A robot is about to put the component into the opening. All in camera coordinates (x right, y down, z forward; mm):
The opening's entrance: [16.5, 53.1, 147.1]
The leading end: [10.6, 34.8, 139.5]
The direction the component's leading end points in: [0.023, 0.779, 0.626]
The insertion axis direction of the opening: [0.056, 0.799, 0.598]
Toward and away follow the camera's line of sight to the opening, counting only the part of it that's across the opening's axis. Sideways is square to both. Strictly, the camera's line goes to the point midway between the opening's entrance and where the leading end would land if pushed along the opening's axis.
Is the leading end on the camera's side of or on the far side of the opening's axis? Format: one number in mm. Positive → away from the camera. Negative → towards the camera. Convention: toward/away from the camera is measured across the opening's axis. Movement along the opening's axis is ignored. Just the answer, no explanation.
4.5

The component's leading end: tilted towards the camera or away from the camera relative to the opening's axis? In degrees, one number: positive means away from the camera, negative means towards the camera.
2

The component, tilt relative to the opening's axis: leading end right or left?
left

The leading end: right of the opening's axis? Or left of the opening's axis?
left
